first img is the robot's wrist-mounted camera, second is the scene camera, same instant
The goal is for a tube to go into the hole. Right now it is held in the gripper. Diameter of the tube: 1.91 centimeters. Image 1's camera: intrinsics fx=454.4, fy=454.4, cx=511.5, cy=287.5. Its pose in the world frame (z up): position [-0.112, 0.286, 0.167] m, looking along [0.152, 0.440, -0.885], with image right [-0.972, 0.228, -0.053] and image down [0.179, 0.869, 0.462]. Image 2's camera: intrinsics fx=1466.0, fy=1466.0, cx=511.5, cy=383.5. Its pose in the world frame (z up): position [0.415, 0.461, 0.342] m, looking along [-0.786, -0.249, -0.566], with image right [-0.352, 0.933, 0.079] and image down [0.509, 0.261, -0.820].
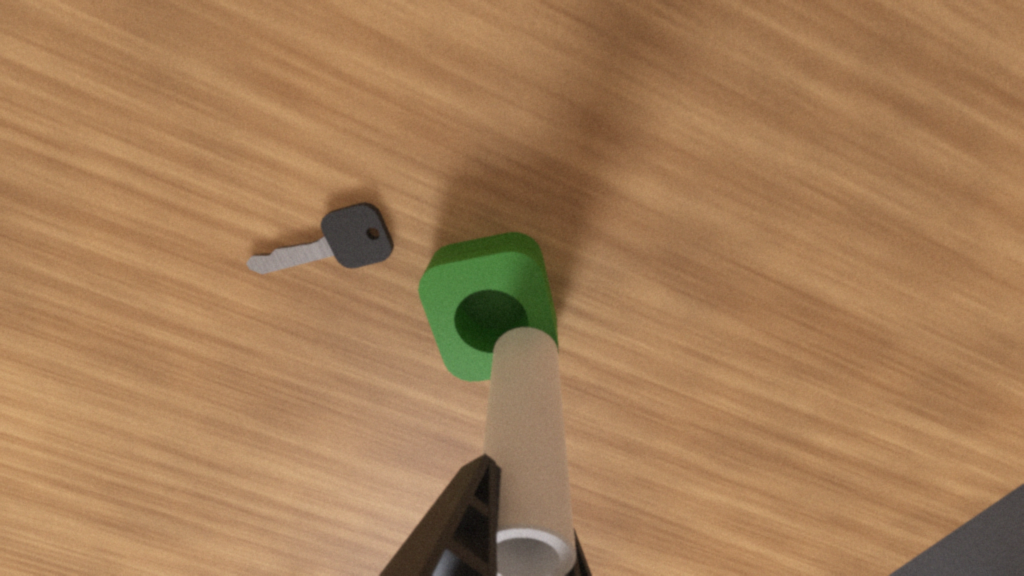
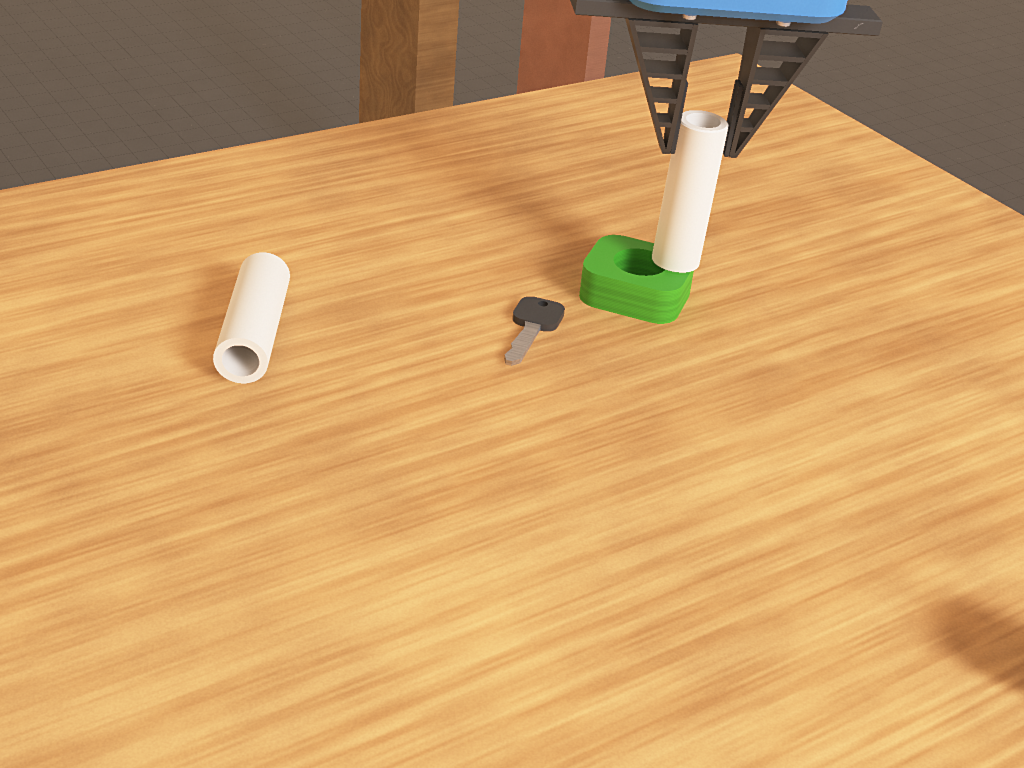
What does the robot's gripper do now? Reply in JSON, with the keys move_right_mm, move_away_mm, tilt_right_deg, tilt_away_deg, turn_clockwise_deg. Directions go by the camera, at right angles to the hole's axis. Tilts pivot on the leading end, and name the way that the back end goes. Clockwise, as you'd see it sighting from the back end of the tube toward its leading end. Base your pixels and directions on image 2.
{"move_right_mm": -13.6, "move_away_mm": -4.8, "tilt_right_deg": -2, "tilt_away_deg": 0, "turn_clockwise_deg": 0}
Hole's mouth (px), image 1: [491, 322]
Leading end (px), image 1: [525, 354]
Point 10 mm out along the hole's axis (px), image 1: [487, 342]
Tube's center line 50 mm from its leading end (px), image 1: [523, 506]
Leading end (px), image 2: [675, 260]
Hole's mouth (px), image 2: [640, 261]
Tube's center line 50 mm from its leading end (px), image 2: [698, 145]
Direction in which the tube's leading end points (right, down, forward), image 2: [-0.11, 0.82, 0.56]
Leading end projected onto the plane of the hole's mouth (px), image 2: [675, 261]
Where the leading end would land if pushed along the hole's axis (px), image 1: [525, 353]
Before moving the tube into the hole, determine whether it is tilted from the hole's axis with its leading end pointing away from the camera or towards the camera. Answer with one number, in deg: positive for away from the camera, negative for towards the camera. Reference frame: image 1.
-1
